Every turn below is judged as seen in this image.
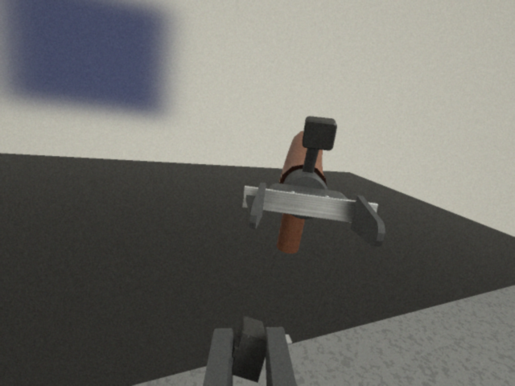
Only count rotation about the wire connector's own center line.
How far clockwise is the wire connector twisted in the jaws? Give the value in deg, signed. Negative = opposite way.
18.2
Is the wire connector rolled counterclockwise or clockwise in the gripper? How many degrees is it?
18.2 degrees clockwise
